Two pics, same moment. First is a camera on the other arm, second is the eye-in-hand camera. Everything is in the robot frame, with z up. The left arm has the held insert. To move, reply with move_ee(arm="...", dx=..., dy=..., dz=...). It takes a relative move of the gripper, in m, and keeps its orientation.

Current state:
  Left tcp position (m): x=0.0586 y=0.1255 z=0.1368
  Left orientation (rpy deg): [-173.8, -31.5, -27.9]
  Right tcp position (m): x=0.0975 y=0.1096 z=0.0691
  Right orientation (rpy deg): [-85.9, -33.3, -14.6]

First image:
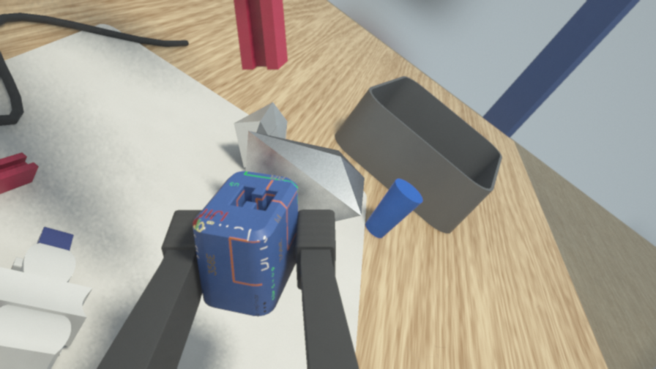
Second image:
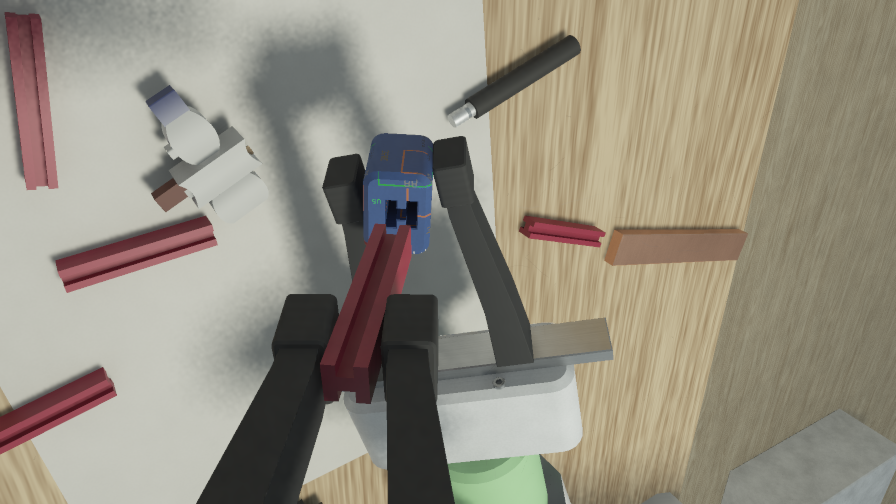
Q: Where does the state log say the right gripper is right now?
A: x=0.0975 y=0.1096 z=0.0691
